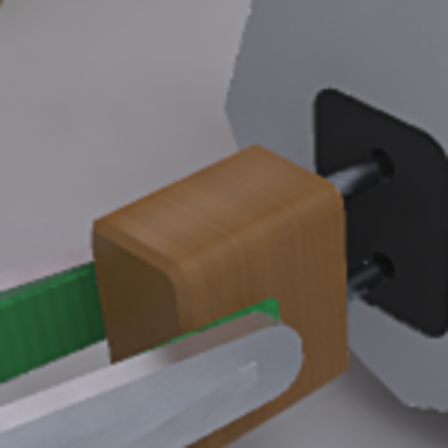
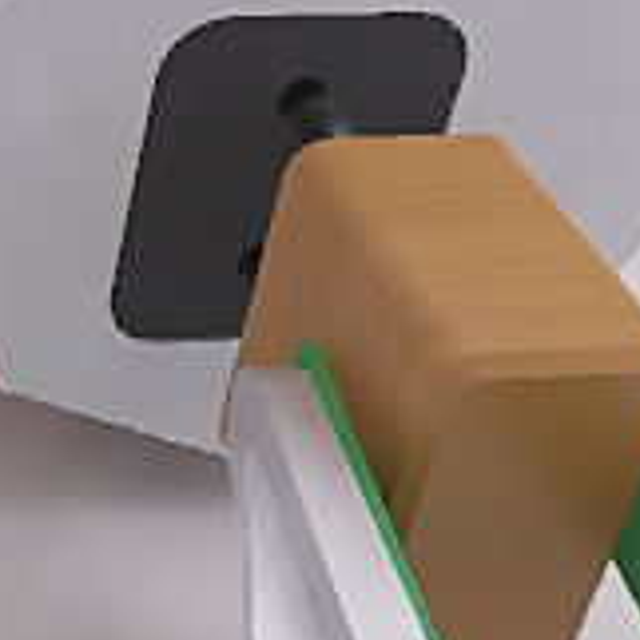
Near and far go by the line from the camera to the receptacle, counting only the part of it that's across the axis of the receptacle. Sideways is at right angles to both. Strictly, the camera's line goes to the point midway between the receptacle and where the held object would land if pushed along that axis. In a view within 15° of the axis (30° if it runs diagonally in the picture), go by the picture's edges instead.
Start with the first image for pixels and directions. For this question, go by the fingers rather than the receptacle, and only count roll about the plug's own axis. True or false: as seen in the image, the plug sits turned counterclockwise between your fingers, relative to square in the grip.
False
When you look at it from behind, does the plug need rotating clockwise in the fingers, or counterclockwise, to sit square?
counterclockwise
